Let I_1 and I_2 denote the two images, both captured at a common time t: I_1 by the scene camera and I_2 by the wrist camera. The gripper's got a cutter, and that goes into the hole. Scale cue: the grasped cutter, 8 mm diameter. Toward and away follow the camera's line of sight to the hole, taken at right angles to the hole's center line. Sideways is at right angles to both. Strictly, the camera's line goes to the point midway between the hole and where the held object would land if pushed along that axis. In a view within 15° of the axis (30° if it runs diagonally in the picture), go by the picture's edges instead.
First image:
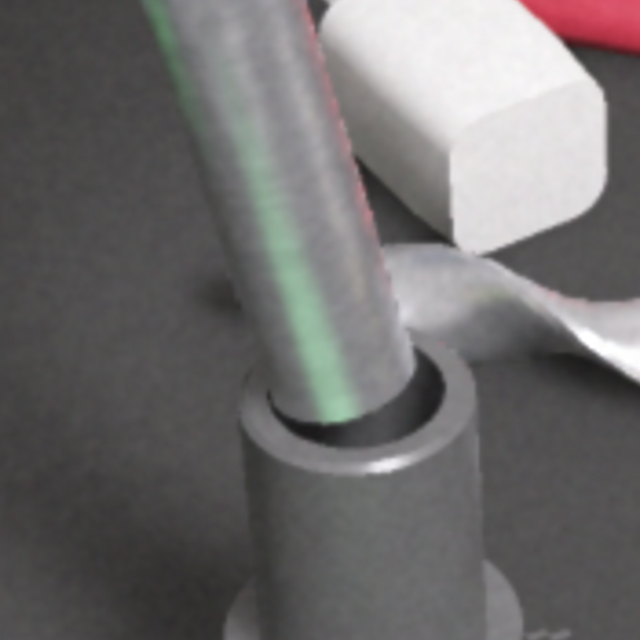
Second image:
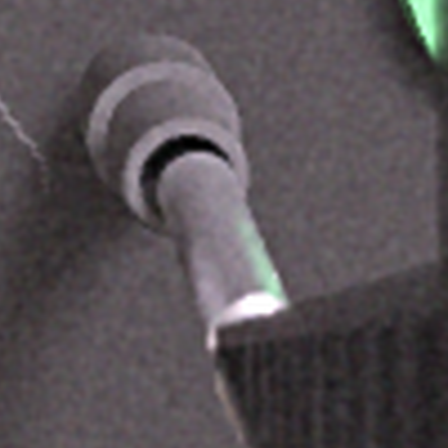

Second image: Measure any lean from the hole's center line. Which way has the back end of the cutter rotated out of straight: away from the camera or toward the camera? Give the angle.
Away from the camera, 11°
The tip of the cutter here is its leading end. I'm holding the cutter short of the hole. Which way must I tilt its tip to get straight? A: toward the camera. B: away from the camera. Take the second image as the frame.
B
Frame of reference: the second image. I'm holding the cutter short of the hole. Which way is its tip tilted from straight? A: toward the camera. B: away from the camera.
A
